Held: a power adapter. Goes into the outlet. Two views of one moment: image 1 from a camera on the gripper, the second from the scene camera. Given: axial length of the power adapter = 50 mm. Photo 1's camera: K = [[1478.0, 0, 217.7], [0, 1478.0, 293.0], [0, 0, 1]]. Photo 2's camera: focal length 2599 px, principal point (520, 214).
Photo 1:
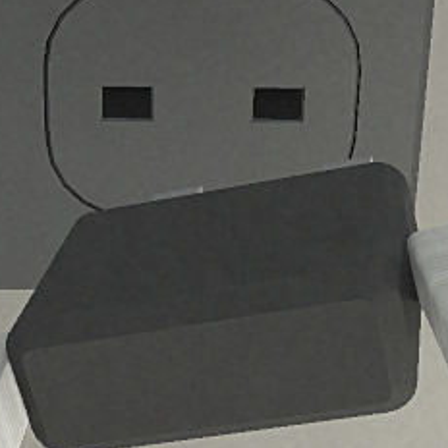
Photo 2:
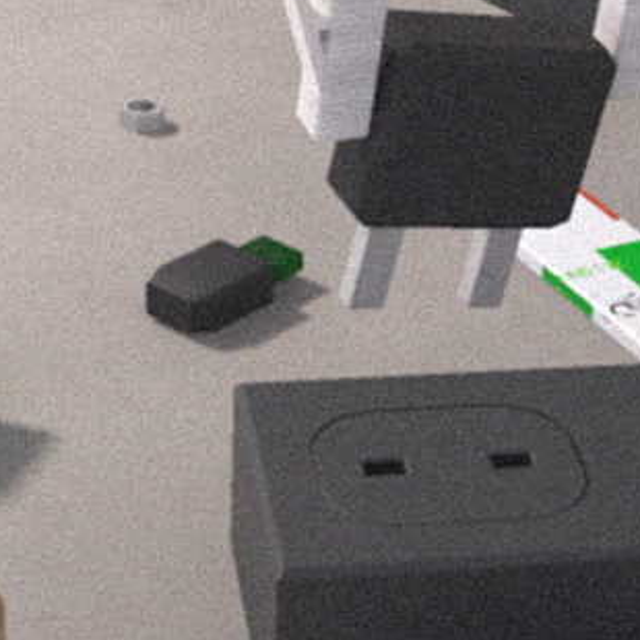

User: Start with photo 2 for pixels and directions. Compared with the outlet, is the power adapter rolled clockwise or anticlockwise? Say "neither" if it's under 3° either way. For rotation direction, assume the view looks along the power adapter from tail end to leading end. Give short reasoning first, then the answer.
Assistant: Across its leading end, its midline runs from (342, 304) to (494, 303)
Matched to the outlet, that would run from (336, 292) to (501, 314)
So it's rolled about 15° anticlockwise
Answer: Anticlockwise
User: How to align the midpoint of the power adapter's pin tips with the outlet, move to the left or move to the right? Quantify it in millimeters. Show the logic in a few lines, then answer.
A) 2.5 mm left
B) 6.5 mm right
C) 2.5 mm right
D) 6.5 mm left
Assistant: Leading end at (419, 303), outlet at (449, 463)
Gap along the axis ≈ 31.2 mm
Pushed straight in, it lands at (410, 465)
Its miss has a component of 38.7 px to the left
Scale that way ≈ 5.92 px/mm
Offset = 38.7 / 5.92 = 6.5 mm
Answer: B
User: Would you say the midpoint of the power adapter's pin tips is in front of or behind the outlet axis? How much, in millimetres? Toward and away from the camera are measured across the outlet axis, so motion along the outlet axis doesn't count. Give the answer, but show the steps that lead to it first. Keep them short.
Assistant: Photo 2: leading end at (419, 303), outlet at (449, 463)
Photo 1: leading end at (264, 188), outlet at (202, 104)
Let g be the gap along the axis, d the offset away from photo 2's camera, and s the offset to the right in photo 2
s ≈ -6.5 mm
In photo 2 it looks 25.5 mm out along the axis: 0.85 g + 0.53 d = 25.5
In photo 1 it looks 11.4 mm out along the axis: 0.34 g + 0.88 d - 0.32 s = 11.4
Solving: g = 30.8 mm, d = -1.3 mm
Answer: 1.3 mm in front
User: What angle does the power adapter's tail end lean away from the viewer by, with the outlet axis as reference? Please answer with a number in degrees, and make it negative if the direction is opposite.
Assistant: 1
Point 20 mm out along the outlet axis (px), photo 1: (208, 155)
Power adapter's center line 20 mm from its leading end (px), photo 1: (244, 252)
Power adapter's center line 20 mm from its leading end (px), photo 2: (450, 196)
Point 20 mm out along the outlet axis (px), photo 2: (456, 360)
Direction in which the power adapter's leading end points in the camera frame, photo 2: [-0.26, 0.87, 0.41]
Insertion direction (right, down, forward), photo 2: [-0.07, 0.89, 0.45]
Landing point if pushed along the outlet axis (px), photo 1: (248, 103)
